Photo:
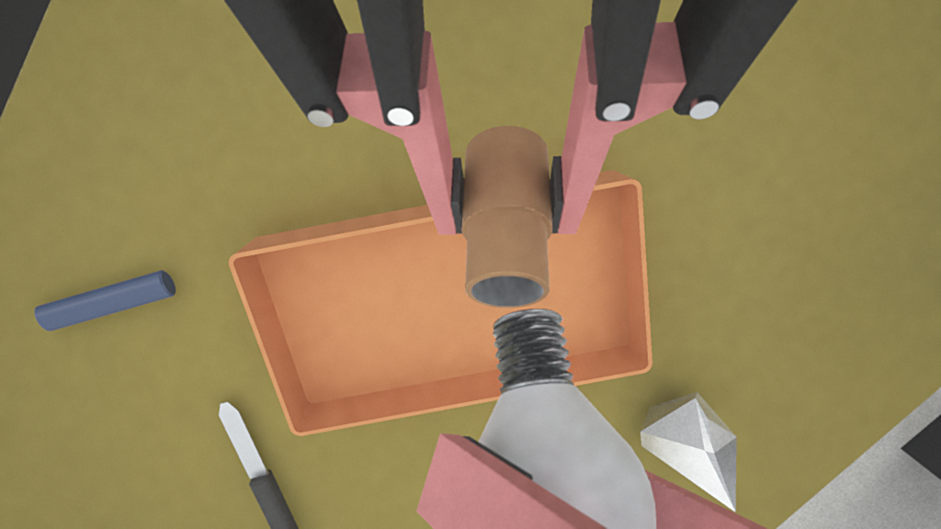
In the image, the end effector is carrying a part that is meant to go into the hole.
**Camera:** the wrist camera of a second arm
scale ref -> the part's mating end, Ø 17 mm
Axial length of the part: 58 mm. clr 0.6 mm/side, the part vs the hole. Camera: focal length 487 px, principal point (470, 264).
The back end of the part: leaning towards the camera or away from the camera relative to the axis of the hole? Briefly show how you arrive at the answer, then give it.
If it were straight, the part would be seen about 68° from end-on
It's seen about 70° from end-on
Its back end leans 70 - 68 = 2° away from the camera, so its leading end points towards the camera
So: away

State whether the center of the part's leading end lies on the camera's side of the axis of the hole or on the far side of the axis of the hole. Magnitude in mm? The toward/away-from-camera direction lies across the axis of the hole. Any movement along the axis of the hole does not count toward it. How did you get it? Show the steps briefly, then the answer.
Leading end at (526, 320), hole at (507, 292)
Gap along the axis ≈ 9.2 mm
Pushed straight in, it lands at (525, 285)
Its miss has a component of 6.2 px towards the camera
Scale that way ≈ 1.72 px/mm
Offset = 6.2 / 1.72 = 3.6 mm
So: camera's side, 3.6 mm

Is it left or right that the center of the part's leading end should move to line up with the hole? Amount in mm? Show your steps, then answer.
Leading end at (526, 320), hole at (507, 292)
Gap along the axis ≈ 9.2 mm
Pushed straight in, it lands at (525, 285)
Its miss has a component of 18.8 px right
Scale that way ≈ 4.03 px/mm
Offset = 18.8 / 4.03 = 4.7 mm
So: left, 4.7 mm

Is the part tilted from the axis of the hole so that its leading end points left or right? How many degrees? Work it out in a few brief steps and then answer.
Leading end at (526, 320)
30 mm back along its center line: (547, 455)
If it were straight, that would be at (530, 455)
The difference has a component of 17.6 px right
At about 4.85 px/mm, that's 17.6 / 4.85 = 3.6 mm
Its back end leans asin(3.6 / 30) = 7° that way, so its leading end points left
So: left, 7°

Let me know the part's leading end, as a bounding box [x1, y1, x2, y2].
[494, 308, 559, 331]

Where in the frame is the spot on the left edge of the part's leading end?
(494, 324)

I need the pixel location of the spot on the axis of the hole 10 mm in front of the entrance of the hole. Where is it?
(507, 329)

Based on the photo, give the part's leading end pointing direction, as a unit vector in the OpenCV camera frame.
[-0.09, -0.89, 0.45]

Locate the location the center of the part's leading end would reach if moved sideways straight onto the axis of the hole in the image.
(507, 326)
